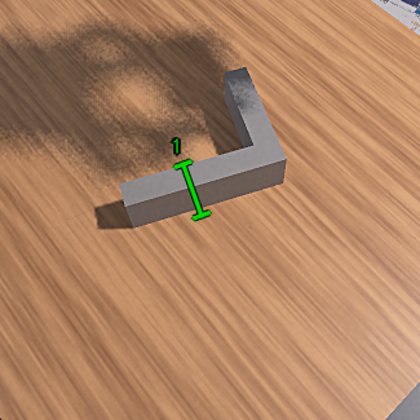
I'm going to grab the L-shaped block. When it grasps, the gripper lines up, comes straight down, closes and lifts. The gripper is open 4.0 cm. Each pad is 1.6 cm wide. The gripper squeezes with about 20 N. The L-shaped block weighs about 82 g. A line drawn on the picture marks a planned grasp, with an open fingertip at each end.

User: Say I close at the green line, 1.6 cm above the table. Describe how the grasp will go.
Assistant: It's held firmly, and lifts cleanly.
